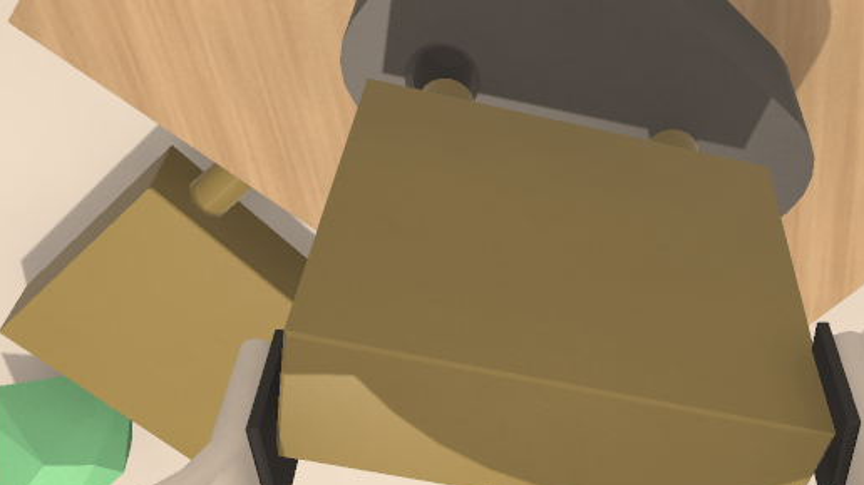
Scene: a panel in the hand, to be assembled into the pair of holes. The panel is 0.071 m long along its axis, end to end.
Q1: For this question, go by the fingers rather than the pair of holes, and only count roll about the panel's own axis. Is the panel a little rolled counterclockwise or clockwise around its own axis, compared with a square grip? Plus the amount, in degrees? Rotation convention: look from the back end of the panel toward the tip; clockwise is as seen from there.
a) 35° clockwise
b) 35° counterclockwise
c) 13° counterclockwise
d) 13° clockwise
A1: d

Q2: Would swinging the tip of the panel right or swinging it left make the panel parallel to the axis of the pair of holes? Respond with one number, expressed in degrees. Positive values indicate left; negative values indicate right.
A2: 0

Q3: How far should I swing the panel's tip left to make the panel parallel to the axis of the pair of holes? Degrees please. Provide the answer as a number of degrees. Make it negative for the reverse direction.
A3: 0

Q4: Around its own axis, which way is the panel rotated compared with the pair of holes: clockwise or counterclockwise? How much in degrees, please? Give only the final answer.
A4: 29° counterclockwise

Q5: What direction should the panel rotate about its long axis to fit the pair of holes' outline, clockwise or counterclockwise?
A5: clockwise

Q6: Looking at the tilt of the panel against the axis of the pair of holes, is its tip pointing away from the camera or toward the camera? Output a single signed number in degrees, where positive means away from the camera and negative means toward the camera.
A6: +1

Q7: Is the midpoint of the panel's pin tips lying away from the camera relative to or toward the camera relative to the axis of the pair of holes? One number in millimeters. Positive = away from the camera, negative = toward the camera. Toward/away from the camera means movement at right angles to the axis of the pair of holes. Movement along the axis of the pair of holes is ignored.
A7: -6

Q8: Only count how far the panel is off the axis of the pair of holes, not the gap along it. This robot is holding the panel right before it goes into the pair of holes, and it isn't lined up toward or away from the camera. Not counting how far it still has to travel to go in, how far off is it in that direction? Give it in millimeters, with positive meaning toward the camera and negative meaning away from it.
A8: +6 mm

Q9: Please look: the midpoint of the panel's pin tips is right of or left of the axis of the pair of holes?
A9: right

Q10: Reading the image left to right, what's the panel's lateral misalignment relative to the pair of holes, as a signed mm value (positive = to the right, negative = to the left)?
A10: +5 mm
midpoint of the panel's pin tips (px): [560, 129]
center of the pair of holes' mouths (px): [530, 150]
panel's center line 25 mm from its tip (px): [557, 215]
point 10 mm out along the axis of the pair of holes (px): [528, 183]
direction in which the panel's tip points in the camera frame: [0.02, -0.69, 0.73]
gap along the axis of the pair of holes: 4 mm
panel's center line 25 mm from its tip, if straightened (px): [559, 218]
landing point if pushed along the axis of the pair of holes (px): [560, 116]
